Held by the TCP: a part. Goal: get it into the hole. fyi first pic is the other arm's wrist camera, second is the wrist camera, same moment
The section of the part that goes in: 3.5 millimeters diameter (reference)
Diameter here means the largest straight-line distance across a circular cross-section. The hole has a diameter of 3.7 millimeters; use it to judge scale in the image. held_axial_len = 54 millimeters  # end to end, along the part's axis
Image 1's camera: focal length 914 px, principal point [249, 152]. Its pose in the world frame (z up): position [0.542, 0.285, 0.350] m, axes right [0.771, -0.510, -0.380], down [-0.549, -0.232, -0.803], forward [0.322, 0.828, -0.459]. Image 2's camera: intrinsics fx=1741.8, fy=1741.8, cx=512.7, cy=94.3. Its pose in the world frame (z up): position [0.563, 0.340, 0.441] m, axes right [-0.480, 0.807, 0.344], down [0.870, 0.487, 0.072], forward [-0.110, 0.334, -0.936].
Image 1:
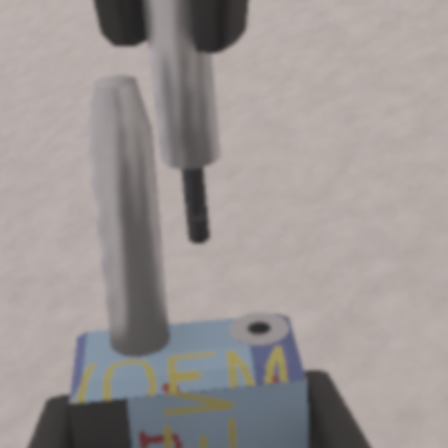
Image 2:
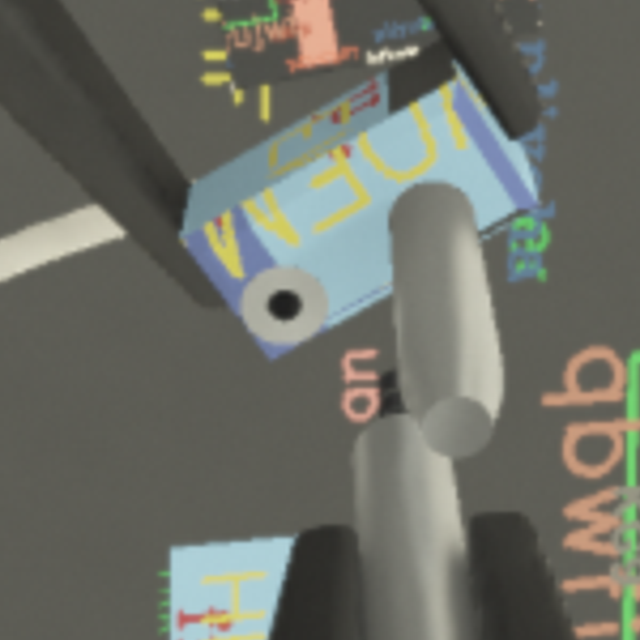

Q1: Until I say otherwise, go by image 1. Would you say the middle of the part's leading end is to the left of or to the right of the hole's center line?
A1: Left

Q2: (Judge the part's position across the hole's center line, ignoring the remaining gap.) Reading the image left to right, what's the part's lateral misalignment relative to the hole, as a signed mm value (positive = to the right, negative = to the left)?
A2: -8.3 mm

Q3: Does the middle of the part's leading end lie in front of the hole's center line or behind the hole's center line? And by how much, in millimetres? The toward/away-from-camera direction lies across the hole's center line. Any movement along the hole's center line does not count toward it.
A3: 7.8 mm behind

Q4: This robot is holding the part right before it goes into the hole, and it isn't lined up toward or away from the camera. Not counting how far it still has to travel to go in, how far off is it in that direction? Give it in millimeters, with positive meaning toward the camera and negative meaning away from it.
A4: -7.8 mm

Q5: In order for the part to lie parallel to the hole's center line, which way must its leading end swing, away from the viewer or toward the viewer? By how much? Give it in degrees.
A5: 1° toward

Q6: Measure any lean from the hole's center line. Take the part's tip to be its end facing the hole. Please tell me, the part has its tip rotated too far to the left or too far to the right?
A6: Too far to the right.

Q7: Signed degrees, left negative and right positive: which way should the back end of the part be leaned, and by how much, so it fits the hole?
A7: +2°

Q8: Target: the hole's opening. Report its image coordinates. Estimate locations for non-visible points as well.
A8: [259, 328]

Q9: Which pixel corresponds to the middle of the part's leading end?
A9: [199, 240]

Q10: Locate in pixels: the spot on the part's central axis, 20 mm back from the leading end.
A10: [187, 119]

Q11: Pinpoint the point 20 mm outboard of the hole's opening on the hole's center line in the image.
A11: [253, 208]

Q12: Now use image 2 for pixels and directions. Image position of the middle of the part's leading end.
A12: [394, 382]

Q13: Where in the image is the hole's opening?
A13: [284, 305]

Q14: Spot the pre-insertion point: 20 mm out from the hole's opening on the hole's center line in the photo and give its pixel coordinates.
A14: [278, 404]

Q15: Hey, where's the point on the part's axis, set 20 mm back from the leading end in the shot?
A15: [405, 491]

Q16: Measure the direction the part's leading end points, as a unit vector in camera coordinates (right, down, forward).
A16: [-0.11, -0.33, 0.94]

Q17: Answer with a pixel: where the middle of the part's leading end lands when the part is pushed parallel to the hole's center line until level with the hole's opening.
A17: [390, 328]

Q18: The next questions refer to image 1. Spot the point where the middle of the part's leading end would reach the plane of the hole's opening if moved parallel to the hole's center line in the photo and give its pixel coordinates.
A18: [204, 305]

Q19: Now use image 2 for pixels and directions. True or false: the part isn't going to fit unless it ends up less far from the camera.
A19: True

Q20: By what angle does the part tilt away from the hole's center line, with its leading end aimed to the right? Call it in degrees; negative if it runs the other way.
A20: -1
